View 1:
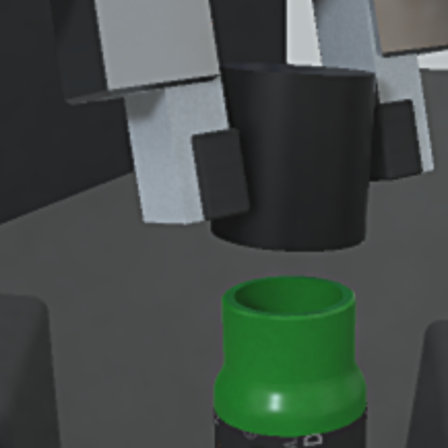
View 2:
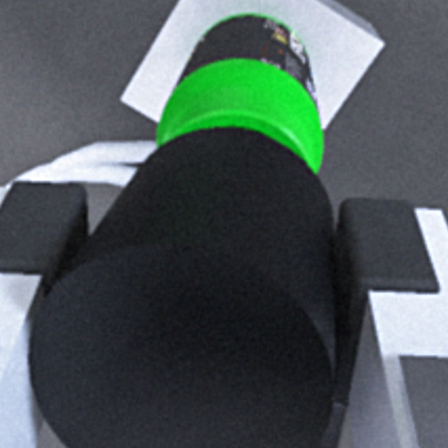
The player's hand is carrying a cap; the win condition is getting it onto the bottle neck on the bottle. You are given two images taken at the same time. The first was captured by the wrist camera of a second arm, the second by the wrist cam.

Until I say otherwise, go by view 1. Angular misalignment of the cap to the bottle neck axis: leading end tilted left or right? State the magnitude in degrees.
3.8 deg left
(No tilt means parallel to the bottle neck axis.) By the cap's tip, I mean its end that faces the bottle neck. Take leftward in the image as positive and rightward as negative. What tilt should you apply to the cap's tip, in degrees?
-3.8°
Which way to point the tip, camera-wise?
Away from the camera.
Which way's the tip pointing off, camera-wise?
Toward the camera.
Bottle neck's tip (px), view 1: (288, 294)
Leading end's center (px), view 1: (288, 234)
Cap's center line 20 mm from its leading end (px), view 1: (293, 129)
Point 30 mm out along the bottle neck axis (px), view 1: (286, 142)
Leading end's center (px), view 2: (227, 226)
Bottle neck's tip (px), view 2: (232, 190)
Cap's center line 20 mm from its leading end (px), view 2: (200, 311)
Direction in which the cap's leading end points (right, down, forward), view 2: [0.11, -0.30, 0.95]
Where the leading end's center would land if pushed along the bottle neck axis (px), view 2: (232, 189)
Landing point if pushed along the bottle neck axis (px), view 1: (288, 294)
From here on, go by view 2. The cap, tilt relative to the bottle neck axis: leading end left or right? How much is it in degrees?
4.7 deg right
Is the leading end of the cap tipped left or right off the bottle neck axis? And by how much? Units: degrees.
4.7 deg right
